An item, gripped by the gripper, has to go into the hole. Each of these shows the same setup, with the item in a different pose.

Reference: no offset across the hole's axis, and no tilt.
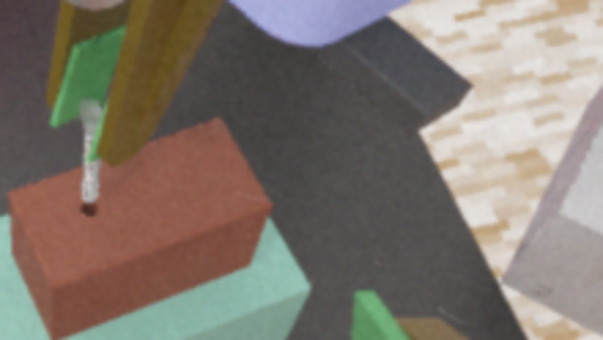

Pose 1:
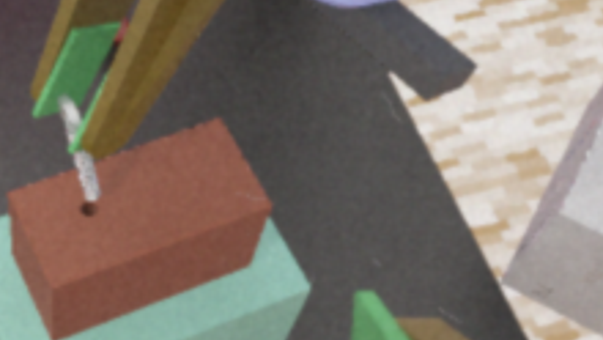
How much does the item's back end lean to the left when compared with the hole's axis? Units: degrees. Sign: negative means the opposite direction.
10

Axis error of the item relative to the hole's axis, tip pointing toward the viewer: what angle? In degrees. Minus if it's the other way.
1
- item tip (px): [93, 194]

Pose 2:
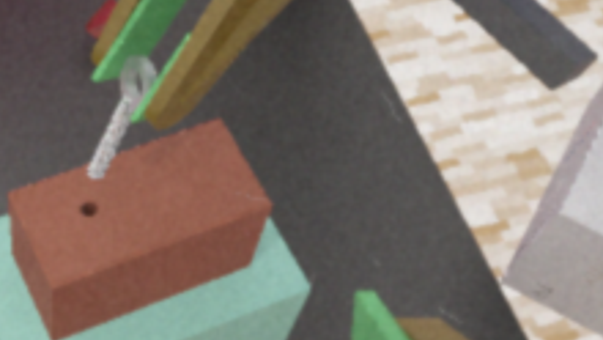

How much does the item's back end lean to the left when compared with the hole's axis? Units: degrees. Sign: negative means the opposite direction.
-14

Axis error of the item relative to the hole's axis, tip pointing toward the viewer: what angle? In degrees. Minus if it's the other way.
7
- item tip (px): [95, 173]

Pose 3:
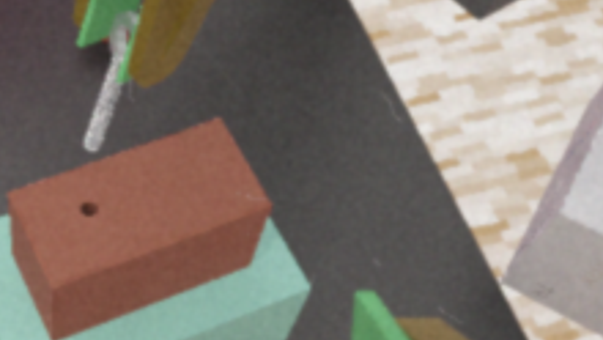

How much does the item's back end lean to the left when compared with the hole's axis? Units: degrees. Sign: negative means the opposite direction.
-12

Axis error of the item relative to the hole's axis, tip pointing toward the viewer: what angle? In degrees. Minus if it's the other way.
13
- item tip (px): [91, 145]

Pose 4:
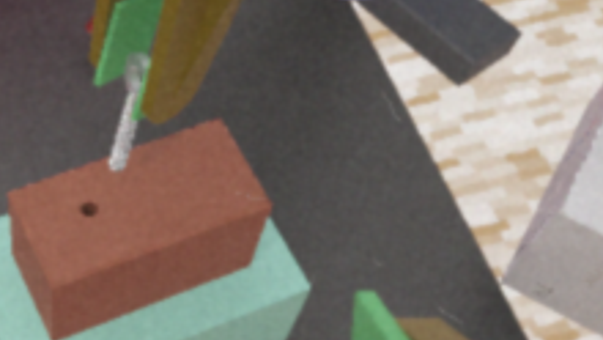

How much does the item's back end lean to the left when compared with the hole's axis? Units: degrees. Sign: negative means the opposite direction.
-6

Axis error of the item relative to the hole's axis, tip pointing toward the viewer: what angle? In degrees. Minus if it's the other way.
6
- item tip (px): [117, 165]

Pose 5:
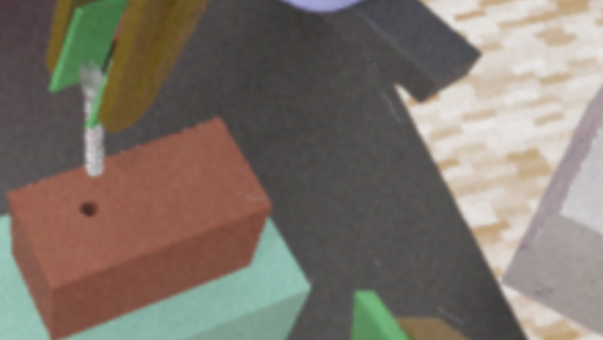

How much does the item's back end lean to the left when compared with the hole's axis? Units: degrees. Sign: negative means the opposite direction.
2

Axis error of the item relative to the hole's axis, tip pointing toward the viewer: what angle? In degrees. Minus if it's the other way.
3
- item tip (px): [94, 170]

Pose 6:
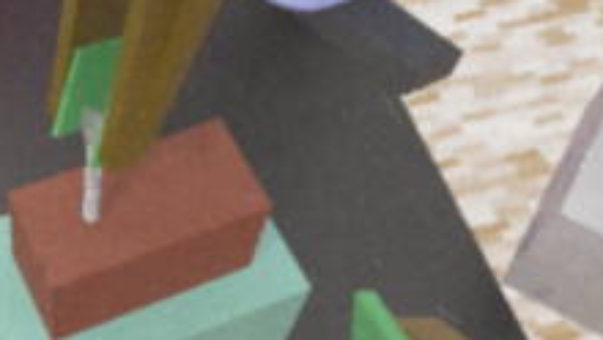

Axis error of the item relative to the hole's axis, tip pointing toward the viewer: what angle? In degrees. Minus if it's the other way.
7
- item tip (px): [91, 215]

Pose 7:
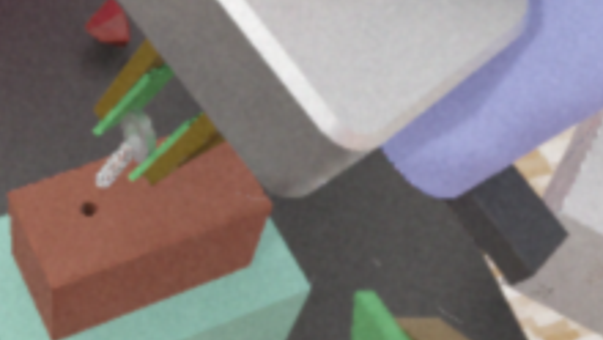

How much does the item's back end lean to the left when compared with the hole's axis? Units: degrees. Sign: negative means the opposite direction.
-13

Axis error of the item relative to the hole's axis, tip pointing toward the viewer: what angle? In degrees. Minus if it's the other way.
-13
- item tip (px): [103, 180]
